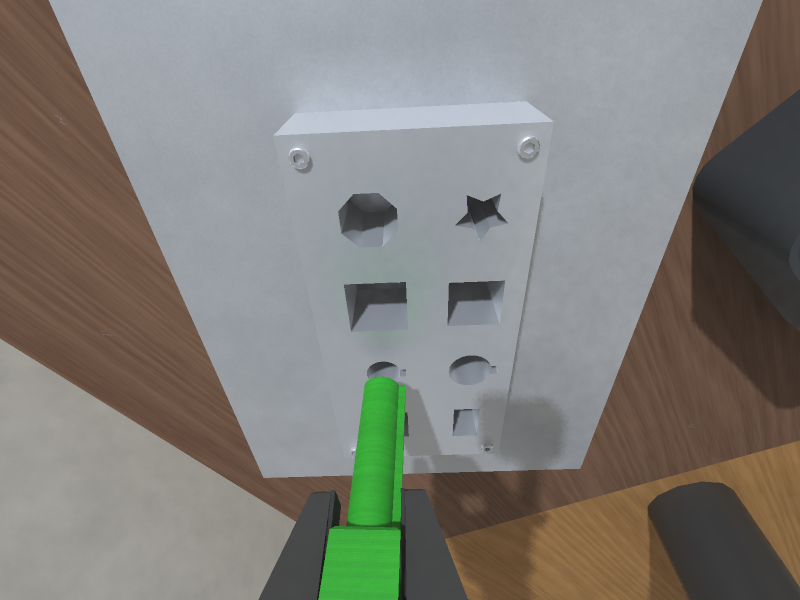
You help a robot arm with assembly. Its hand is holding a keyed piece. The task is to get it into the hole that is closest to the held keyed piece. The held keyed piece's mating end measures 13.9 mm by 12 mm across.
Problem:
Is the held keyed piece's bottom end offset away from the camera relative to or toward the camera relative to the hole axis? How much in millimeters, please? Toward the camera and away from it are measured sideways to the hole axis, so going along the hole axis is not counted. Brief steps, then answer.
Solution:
Tip at [382, 386], hole at [383, 373]
Gap along the axis ≈ 11.3 mm
Pushed straight in, it lands at [383, 362]
Its miss has a component of 11.3 px toward the camera
Scale that way ≈ 1.94 px/mm
Offset = 11.3 / 1.94 = 5.8 mm
Answer: 5.8 mm toward
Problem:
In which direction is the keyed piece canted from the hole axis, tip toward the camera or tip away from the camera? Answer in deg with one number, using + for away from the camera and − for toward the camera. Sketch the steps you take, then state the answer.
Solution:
If it were straight, the keyed piece would be seen about 48° from end-on
It's seen about 53° from end-on
Its rear end leans 53 - 48 = 5° away from the camera, so its tip points toward the camera
Answer: -5
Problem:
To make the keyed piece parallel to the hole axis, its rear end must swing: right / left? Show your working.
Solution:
Tip at [382, 386]
50 mm back along its center line: [367, 554]
If it were straight, that would be at [375, 547]
The difference has a component of 8.0 px left
At about 4.18 px/mm, that's 8.0 / 4.18 = 1.9 mm
Its rear end leans asin(1.9 / 50) = 2° that way, so its tip points right
Answer: Right
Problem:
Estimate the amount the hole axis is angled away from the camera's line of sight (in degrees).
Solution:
47
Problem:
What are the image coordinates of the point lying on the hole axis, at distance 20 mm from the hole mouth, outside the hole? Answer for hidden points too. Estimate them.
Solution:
[382, 418]
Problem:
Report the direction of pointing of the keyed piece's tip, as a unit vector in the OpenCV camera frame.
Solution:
[0.04, -0.65, 0.75]
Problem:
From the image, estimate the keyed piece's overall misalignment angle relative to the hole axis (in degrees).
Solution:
5
